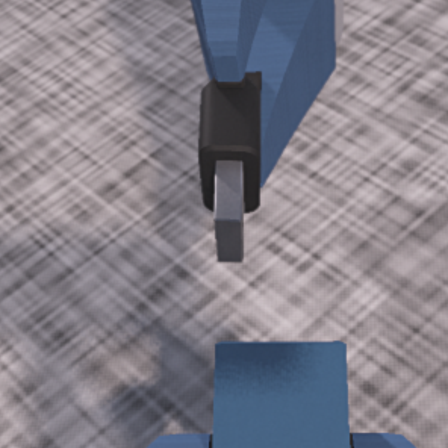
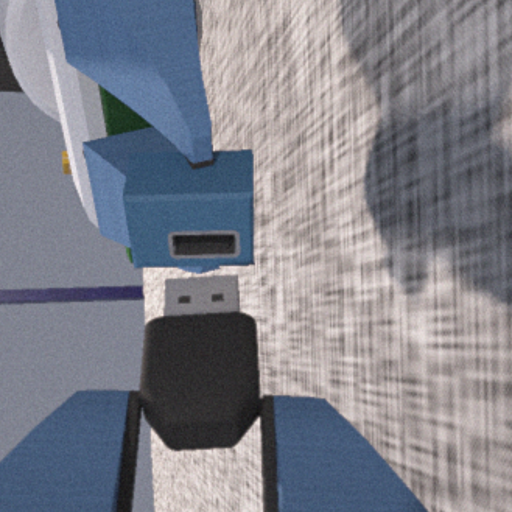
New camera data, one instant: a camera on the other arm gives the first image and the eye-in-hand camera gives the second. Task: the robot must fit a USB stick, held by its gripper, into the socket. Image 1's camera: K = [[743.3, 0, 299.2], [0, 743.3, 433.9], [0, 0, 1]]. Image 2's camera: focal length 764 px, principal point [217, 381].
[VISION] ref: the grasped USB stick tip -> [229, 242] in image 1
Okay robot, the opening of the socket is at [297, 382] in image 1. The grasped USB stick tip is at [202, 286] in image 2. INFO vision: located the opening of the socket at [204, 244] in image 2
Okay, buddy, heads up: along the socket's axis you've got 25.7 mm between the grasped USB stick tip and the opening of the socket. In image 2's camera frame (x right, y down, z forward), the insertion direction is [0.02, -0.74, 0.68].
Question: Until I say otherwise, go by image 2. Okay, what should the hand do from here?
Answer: Move the USB stick 11 mm away from the viewer. Then guide it straight in.
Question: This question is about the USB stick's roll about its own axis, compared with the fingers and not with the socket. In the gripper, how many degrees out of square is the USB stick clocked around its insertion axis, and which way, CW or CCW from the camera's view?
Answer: 6.7° CCW
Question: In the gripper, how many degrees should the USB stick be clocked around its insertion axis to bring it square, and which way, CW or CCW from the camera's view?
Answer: 6.7° CW
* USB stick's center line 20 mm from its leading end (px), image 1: [231, 146]
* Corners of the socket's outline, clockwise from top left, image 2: [171, 235], [235, 233], [236, 253], [174, 255]
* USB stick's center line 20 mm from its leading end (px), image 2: [201, 374]
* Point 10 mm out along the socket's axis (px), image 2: [202, 276]
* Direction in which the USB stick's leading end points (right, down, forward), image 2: [-0.01, -0.74, 0.68]
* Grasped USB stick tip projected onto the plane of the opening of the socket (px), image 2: [207, 197]
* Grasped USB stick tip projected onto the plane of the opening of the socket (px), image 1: [226, 385]
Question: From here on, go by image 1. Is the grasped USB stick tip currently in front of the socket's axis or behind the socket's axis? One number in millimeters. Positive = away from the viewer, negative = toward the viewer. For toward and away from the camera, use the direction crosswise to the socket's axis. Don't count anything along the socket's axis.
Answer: 2
